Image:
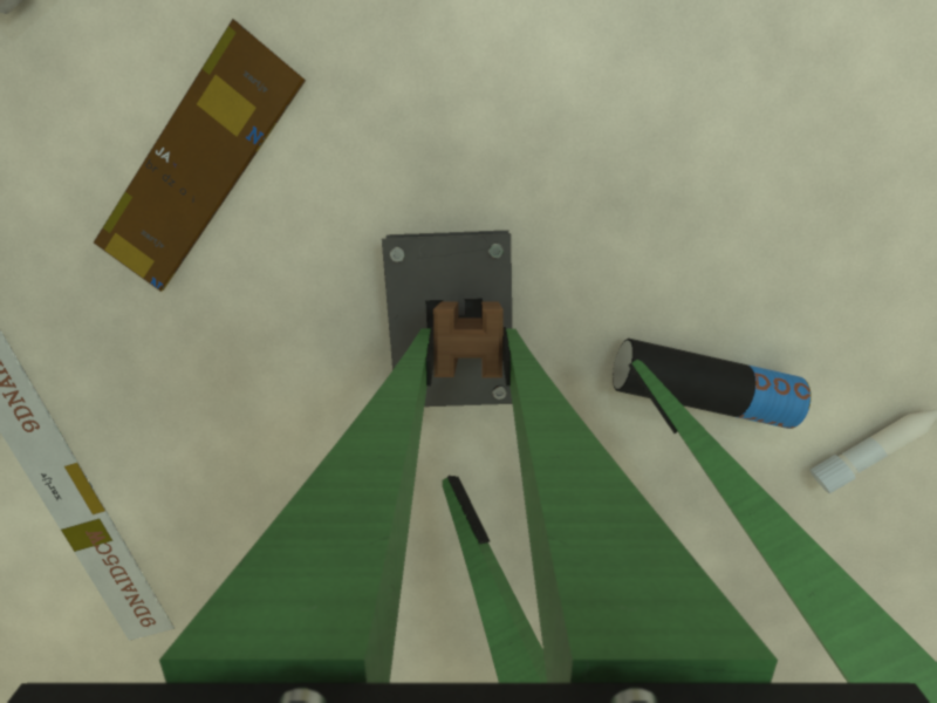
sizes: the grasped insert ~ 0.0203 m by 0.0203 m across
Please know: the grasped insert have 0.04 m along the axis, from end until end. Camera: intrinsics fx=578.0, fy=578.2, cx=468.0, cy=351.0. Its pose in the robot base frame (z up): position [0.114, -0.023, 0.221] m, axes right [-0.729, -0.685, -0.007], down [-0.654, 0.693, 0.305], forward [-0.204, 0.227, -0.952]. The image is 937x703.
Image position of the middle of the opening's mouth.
(455, 327)

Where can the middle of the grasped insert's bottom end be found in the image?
(470, 329)

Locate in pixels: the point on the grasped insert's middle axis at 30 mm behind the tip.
(468, 340)

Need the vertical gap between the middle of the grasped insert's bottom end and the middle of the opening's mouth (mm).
4.8 mm

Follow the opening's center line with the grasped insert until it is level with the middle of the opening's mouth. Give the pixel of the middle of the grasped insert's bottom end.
(470, 326)

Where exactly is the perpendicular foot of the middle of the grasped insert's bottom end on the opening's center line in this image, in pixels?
(454, 330)

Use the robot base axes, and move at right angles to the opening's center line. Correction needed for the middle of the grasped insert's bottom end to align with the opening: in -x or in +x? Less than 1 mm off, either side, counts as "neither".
+x

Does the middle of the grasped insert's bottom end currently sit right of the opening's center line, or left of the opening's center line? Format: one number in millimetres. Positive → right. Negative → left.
5.5

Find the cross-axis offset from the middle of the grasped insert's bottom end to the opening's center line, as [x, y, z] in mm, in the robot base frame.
[3.8, 4.1, 0.0]

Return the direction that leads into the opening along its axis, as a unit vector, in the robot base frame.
[0.00, 0.00, -1.00]

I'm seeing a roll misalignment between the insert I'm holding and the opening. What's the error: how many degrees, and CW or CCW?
2° CW

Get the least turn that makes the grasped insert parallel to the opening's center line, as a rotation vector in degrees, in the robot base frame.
[-6, -7, 0]

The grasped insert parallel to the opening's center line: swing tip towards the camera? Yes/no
yes

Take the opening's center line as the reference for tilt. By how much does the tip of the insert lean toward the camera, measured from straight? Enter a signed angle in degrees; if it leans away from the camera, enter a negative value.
-9°

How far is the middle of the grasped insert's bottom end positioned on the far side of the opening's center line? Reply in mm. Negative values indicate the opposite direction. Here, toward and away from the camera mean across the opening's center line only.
-0.7

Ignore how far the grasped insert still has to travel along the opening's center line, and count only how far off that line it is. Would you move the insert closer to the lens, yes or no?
No

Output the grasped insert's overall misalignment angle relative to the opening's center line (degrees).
9°
